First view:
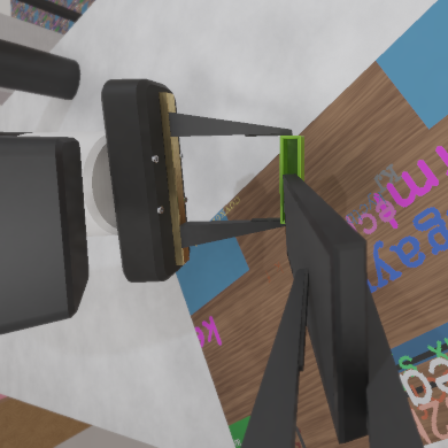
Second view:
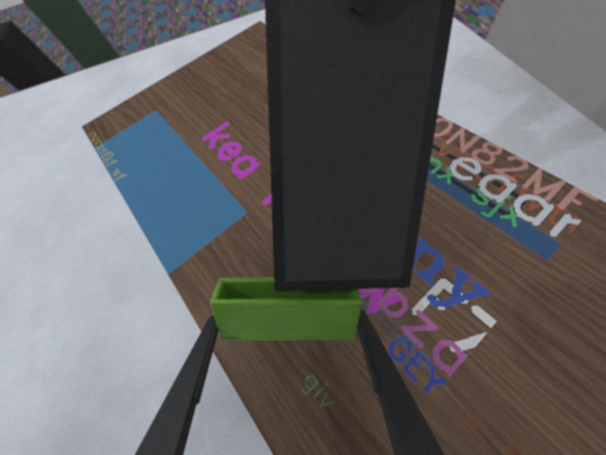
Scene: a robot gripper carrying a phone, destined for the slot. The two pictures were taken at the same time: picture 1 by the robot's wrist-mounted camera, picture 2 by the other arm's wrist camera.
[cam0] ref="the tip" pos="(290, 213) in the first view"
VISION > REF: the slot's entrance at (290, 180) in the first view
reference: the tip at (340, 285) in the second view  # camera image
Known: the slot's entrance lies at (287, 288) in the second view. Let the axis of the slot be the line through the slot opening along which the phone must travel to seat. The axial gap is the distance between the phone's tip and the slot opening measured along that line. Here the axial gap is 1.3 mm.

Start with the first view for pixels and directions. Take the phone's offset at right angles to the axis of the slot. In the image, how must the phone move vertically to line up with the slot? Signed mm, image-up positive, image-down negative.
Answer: +22 mm

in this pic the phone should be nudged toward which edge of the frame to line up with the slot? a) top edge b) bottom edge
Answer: a

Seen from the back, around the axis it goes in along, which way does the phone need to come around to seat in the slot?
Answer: Clockwise

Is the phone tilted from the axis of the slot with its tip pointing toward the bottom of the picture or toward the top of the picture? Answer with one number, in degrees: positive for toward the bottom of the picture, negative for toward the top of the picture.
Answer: 0

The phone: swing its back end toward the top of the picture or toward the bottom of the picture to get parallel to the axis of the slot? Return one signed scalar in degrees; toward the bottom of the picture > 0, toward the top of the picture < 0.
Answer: 0

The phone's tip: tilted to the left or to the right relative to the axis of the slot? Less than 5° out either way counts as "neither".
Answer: Left

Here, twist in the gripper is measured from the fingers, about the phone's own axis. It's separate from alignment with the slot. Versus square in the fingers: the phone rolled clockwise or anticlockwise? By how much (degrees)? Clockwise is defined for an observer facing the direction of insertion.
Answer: 0°
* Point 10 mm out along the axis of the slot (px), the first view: (288, 183)
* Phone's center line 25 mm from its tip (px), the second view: (344, 227)
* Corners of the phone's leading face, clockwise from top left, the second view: (278, 283), (398, 280), (405, 287), (277, 291)
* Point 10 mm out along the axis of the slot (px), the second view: (286, 270)
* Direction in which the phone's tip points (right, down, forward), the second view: [-0.01, 0.95, 0.30]
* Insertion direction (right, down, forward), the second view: [-0.01, 0.85, 0.53]
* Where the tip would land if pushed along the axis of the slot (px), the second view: (340, 287)
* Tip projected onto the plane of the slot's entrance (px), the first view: (291, 213)

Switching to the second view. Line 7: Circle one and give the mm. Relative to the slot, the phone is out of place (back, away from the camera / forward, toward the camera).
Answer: Back, away from the camera, 2 mm

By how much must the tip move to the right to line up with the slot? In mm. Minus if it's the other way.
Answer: -22

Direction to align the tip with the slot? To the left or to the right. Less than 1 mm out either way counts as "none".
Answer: Left
